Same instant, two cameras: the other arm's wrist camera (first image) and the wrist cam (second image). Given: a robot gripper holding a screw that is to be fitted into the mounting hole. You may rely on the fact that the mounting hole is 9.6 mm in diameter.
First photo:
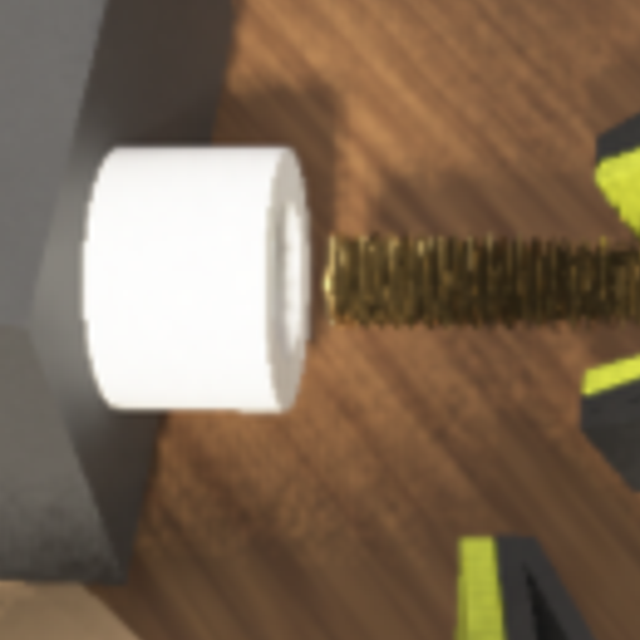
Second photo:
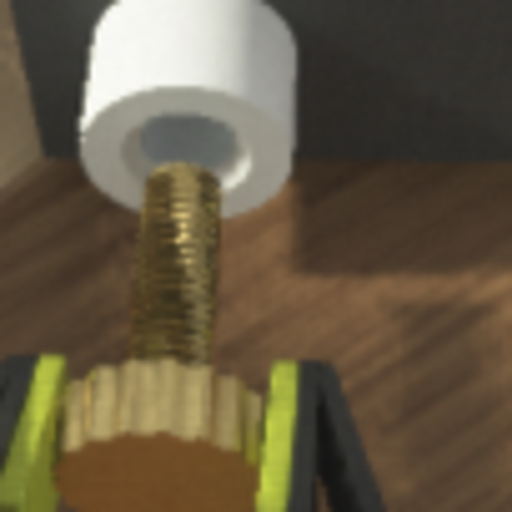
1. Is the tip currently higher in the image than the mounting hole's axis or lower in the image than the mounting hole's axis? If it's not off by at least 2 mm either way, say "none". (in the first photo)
none
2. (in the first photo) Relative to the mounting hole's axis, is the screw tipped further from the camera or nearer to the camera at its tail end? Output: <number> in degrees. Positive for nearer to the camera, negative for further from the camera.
0
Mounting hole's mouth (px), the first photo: [287, 280]
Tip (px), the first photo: [333, 280]
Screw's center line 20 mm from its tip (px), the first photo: [583, 283]
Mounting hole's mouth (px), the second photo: [185, 156]
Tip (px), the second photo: [183, 186]
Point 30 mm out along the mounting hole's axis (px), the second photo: [165, 422]
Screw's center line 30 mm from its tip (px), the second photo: [162, 459]
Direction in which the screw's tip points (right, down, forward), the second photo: [-0.02, -0.80, 0.59]
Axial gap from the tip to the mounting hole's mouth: 3.8 mm
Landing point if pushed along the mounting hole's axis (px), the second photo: [186, 156]
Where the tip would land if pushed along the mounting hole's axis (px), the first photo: [287, 280]
